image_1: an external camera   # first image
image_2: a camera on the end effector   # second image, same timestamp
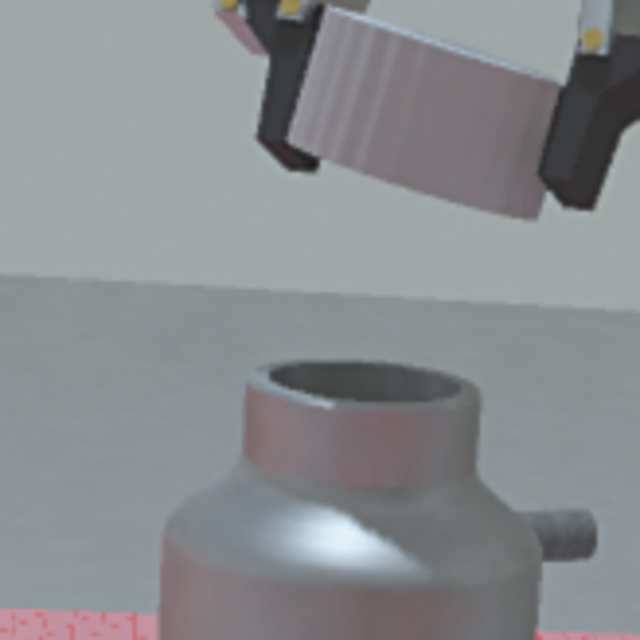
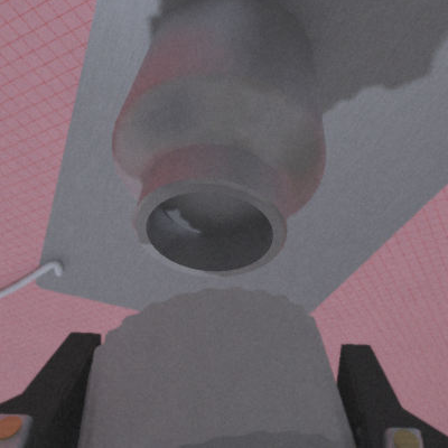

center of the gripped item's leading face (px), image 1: (413, 179)
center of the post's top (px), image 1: (364, 381)
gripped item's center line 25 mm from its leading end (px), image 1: (448, 66)
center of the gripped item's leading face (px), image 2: (211, 362)
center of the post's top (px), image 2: (210, 235)
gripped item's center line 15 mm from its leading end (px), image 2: (216, 427)
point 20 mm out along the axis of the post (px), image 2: (202, 289)
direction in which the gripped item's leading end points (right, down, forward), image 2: [-0.19, -0.54, 0.82]
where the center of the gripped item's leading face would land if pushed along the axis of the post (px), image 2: (225, 224)
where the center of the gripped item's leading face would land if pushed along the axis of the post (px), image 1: (398, 381)
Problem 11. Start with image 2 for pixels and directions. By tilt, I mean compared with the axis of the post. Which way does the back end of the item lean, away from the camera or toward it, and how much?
Toward the camera, 9 degrees.
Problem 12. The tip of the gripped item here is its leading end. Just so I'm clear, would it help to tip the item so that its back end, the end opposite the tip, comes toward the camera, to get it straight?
No
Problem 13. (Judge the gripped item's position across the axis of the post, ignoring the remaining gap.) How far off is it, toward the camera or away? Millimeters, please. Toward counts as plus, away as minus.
+6.7 mm
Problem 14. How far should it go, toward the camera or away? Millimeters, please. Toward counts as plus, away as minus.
-6.7 mm
